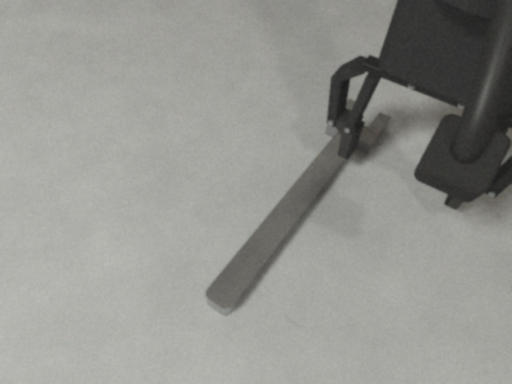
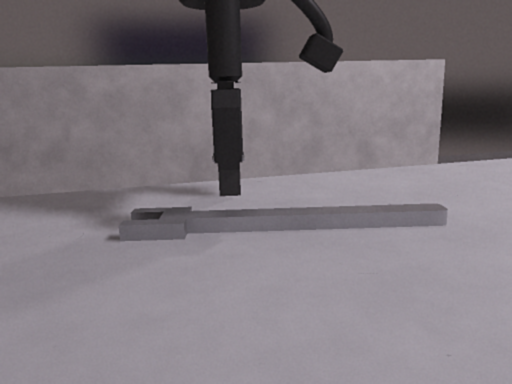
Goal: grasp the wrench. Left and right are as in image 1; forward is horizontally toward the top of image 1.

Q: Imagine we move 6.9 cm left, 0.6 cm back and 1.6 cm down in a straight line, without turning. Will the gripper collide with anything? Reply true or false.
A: false
